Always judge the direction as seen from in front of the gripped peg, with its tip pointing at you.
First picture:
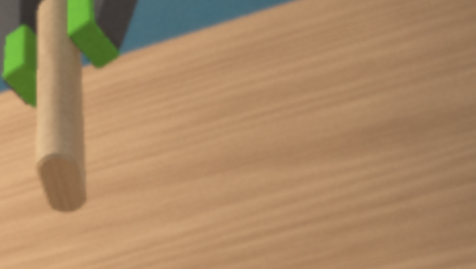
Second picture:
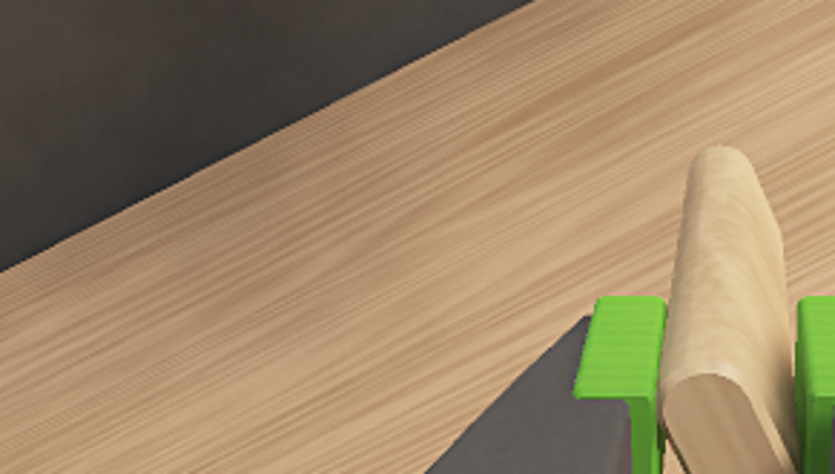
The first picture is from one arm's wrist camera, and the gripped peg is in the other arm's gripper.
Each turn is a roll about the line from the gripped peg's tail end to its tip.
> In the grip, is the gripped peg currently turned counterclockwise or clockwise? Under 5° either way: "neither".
Clockwise

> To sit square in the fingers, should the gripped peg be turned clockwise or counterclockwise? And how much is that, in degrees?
Counterclockwise, 23.0°
